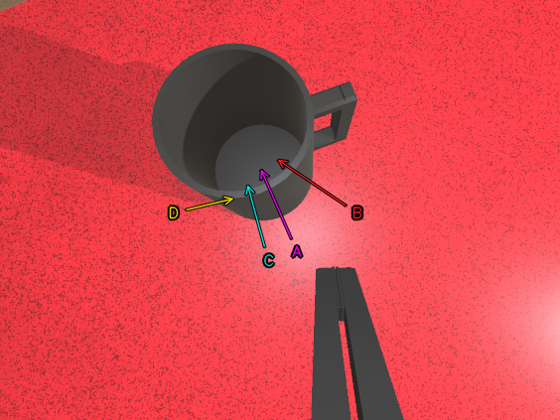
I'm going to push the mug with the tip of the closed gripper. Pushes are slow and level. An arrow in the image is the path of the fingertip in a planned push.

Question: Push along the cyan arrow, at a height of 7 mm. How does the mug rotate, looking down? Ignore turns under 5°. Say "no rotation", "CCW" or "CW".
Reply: CW
